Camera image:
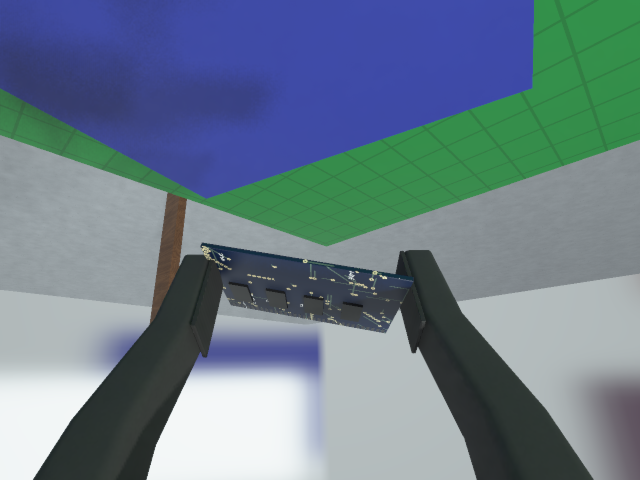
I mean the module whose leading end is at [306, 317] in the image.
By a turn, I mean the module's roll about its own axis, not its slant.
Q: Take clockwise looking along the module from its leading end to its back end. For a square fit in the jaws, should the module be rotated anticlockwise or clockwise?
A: clockwise
